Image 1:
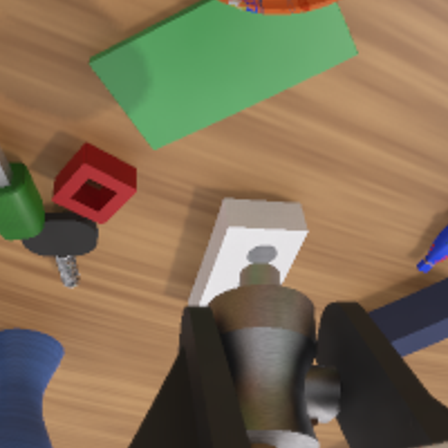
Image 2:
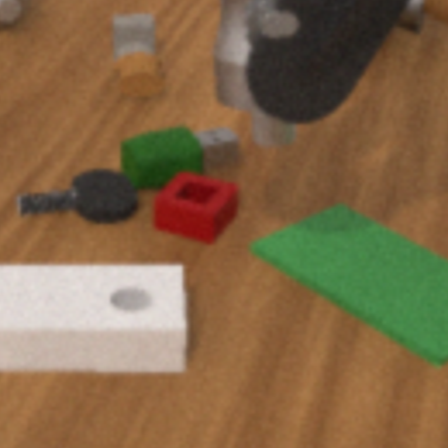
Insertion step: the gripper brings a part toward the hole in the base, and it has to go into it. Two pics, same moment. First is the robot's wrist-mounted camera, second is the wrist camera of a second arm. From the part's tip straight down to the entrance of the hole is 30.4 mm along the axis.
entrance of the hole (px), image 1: (262, 255)
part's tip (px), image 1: (259, 273)
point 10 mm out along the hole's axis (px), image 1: (267, 282)
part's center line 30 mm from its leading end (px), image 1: (257, 402)
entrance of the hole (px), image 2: (131, 299)
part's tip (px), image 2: (274, 139)
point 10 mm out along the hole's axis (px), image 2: (131, 259)
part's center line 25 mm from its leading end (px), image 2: (269, 19)
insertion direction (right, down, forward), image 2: [0.03, 0.83, 0.56]
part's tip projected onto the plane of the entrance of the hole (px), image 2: (264, 263)
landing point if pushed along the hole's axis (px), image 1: (241, 177)
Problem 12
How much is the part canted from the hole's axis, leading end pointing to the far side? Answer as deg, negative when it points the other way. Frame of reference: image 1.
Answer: -2
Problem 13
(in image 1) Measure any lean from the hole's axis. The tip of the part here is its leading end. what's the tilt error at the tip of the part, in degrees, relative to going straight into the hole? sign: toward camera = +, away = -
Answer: +2°
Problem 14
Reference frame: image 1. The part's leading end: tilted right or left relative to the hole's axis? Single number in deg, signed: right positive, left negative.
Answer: 8
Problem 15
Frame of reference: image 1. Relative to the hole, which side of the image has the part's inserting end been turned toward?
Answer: Right
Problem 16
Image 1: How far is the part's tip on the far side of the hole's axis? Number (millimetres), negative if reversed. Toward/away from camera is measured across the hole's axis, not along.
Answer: -32.4
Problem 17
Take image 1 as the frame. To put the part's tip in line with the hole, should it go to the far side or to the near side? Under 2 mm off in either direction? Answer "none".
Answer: far side
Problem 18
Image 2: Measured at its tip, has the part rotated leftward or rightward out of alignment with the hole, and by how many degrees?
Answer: Rightward, 6°
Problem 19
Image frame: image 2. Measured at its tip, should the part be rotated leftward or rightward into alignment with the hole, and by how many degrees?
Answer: Leftward, 6°
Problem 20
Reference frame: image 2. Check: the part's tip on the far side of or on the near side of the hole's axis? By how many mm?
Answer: far side, 15.9 mm
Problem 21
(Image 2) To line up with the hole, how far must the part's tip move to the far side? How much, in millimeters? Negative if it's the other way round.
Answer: -15.9
